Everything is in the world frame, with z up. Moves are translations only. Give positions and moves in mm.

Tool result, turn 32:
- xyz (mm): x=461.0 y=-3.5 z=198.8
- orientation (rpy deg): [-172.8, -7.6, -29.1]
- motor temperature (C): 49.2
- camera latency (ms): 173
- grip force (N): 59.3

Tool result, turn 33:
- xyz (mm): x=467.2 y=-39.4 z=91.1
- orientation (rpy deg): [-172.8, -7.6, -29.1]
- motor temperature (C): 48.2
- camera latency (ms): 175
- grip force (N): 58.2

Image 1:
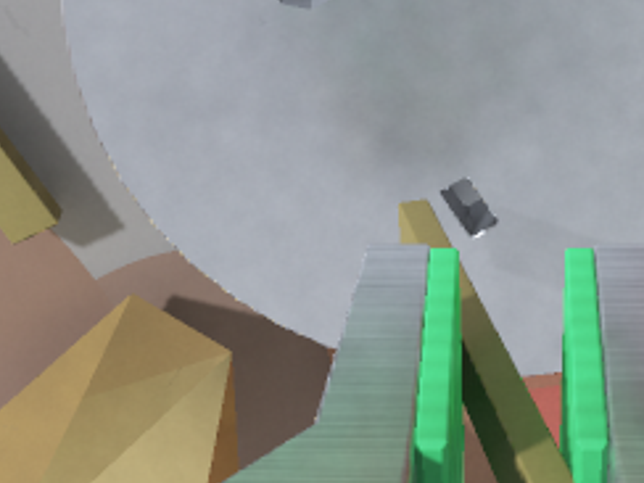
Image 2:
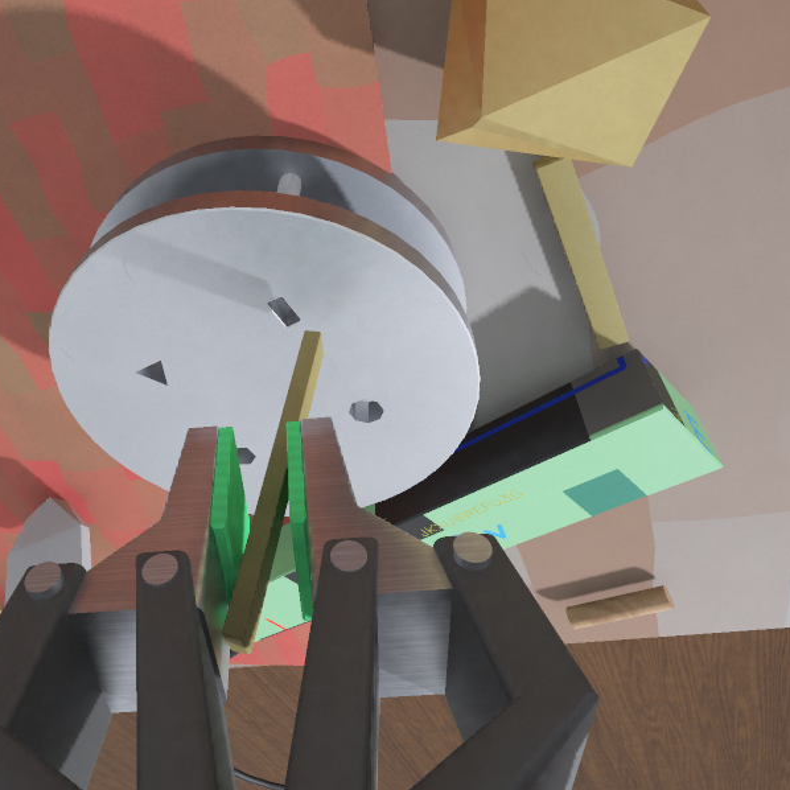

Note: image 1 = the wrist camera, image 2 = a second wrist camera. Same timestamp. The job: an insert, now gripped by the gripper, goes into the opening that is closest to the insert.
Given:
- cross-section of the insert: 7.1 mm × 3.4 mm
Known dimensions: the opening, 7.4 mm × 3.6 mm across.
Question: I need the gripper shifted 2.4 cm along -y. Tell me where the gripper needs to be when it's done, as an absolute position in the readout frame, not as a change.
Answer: x=467.2 y=-63.4 z=91.1
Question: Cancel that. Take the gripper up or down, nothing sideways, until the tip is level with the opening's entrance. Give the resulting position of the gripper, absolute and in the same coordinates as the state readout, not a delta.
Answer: x=467.2 y=-39.4 z=84.5
